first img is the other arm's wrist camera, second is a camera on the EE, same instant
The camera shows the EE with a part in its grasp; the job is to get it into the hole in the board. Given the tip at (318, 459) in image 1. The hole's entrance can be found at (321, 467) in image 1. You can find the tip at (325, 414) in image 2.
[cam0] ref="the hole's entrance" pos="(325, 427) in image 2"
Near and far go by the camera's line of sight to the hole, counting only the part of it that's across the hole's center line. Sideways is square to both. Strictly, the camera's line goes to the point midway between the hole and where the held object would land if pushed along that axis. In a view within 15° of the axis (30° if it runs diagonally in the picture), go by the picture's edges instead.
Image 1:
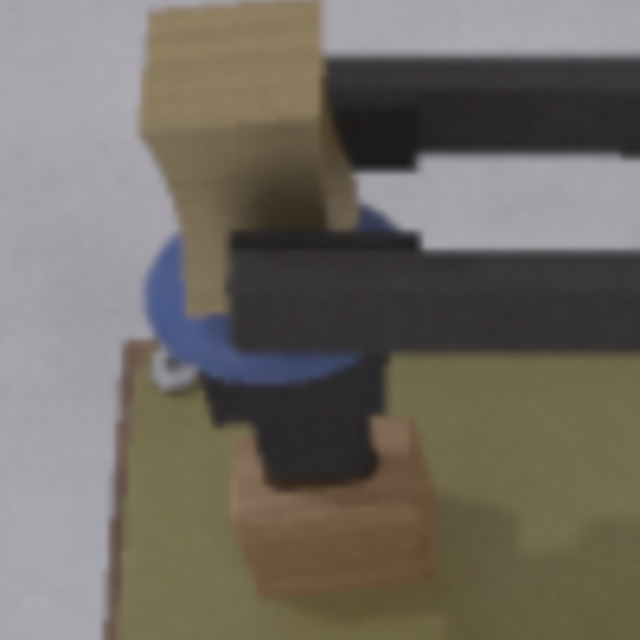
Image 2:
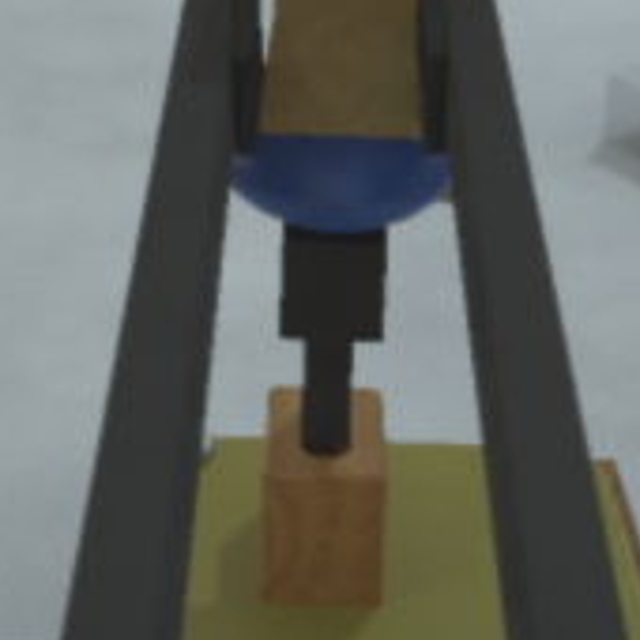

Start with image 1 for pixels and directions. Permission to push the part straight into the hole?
Not yet. Swing the part's back end 4.0° left, pivoting on its tip. Then guide it straight in.

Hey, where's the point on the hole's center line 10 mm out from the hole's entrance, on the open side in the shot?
(299, 405)

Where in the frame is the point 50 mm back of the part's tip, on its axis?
(240, 100)

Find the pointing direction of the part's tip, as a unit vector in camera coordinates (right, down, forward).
[0.00, 0.54, 0.84]

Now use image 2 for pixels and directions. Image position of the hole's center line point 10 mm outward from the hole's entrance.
(329, 328)

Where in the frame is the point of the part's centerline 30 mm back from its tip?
(338, 115)

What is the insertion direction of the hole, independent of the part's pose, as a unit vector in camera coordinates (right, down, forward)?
[-0.03, 0.98, 0.21]

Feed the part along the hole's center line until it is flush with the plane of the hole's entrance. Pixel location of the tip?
(324, 427)

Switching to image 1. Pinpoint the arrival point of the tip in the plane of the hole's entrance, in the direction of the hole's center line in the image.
(321, 468)
